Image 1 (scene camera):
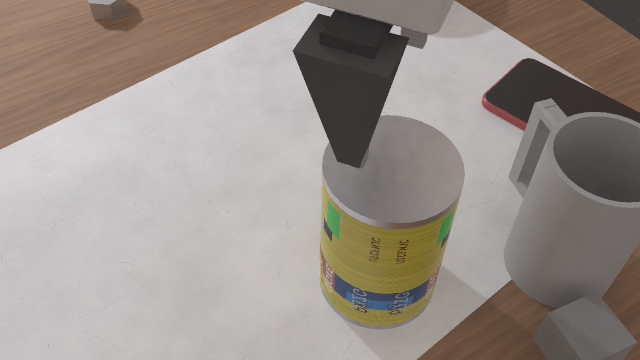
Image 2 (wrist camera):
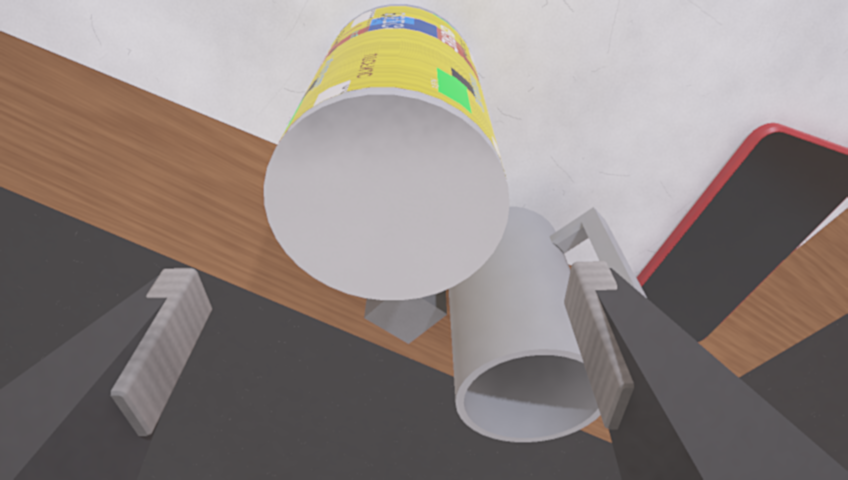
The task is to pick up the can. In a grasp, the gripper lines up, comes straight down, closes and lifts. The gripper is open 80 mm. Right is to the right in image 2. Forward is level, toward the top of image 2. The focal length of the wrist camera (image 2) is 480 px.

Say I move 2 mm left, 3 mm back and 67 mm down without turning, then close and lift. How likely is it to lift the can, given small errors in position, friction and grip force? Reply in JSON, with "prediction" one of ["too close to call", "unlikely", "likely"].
{"prediction": "likely"}

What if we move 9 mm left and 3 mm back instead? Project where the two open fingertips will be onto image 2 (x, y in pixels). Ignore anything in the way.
(171, 298) and (526, 292)

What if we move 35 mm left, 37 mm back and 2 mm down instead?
(115, 383) and (409, 379)

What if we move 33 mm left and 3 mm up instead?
(47, 299) and (416, 292)
